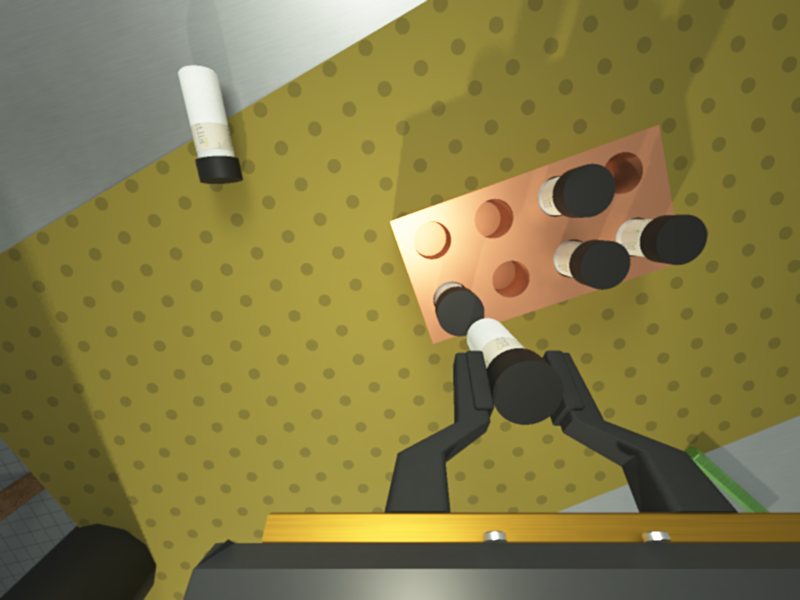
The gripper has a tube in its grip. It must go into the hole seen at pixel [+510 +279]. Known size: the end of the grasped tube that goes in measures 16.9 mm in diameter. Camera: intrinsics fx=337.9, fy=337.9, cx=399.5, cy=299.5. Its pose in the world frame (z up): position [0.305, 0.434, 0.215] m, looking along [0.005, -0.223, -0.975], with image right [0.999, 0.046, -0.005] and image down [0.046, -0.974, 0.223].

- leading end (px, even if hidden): (485, 336)
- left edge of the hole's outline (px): (492, 279)
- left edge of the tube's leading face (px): (468, 336)
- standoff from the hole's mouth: 28 mm
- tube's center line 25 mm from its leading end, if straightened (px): (502, 359)
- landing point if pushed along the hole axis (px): (472, 318)

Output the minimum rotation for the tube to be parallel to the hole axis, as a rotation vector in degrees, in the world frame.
[0, 0, 0]

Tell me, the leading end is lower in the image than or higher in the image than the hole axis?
lower

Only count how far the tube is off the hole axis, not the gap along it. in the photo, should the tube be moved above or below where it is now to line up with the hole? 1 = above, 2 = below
1

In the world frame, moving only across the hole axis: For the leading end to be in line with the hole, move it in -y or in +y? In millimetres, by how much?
21 mm +y

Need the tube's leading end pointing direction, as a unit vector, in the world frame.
[0.00, 0.00, -1.00]

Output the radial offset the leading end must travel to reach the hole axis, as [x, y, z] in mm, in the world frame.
[17.2, 21.3, 0.0]

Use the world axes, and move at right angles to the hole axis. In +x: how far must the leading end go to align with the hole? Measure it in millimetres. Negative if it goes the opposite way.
17

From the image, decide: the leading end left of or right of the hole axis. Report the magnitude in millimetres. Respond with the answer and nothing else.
18 mm left

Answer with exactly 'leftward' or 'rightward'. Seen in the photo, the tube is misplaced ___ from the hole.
leftward
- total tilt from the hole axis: 0°
